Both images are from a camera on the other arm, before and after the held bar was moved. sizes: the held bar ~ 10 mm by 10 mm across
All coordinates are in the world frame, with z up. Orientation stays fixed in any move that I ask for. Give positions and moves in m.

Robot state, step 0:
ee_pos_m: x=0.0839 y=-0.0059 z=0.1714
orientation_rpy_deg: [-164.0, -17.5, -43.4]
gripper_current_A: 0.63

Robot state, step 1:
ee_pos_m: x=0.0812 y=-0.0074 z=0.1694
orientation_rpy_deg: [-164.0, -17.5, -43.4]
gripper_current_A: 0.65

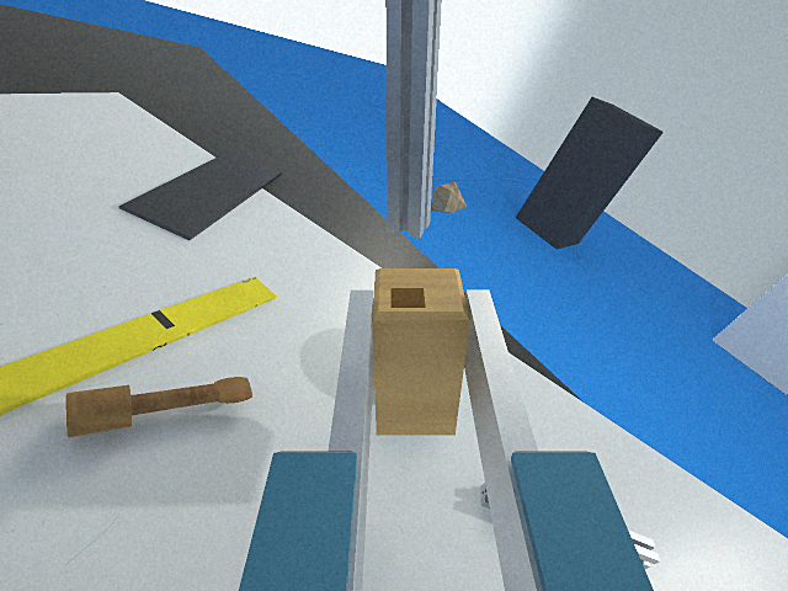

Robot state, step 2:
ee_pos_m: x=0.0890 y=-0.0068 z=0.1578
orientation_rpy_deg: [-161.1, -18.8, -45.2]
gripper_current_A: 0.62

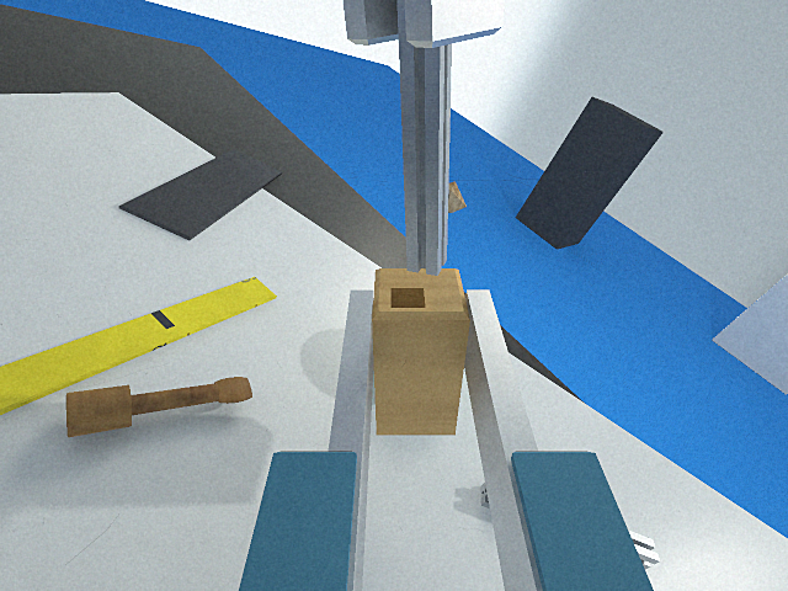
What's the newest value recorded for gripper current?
0.62 A
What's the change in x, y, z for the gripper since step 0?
x=0.0051 y=-0.0009 z=-0.0136
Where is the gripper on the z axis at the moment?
0.1578 m
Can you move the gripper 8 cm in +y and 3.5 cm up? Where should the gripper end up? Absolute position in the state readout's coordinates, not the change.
x=0.0890 y=0.0732 z=0.1928
